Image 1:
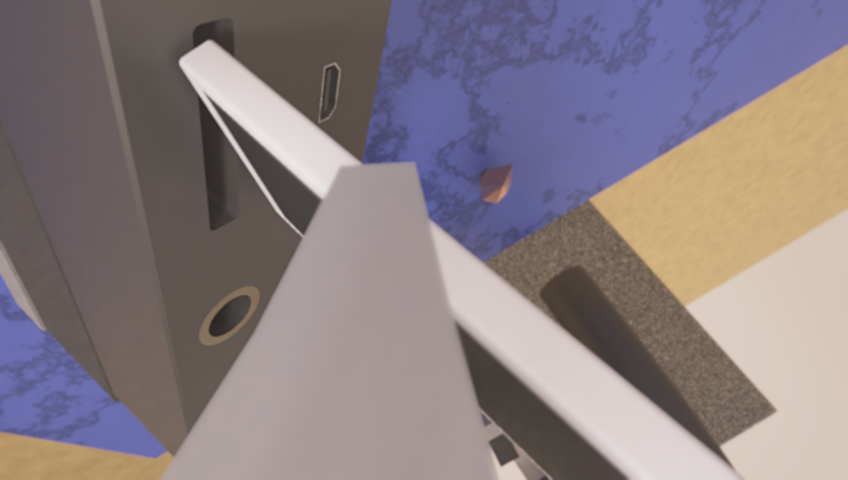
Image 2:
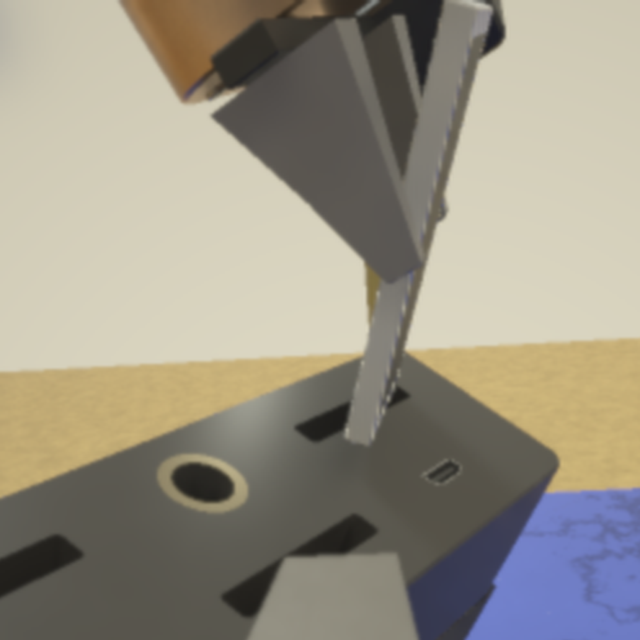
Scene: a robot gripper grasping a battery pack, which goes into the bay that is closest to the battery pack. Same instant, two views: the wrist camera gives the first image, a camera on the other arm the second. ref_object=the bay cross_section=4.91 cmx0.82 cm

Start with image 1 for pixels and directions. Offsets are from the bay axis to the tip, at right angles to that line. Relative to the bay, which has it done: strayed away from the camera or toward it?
away

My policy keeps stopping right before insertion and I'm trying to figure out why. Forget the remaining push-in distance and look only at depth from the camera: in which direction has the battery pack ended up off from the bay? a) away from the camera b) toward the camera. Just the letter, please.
a

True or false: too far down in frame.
False

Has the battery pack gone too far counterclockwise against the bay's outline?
Yes

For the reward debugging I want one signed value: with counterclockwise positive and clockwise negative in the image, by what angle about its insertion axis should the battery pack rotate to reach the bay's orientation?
-24°

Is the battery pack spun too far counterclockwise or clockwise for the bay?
Counterclockwise

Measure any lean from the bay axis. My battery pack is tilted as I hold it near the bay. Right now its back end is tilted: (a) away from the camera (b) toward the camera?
b

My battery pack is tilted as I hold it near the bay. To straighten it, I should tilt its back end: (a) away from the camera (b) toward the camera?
a

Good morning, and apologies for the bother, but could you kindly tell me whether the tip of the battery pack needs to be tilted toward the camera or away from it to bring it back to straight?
Toward

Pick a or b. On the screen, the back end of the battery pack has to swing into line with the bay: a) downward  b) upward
b
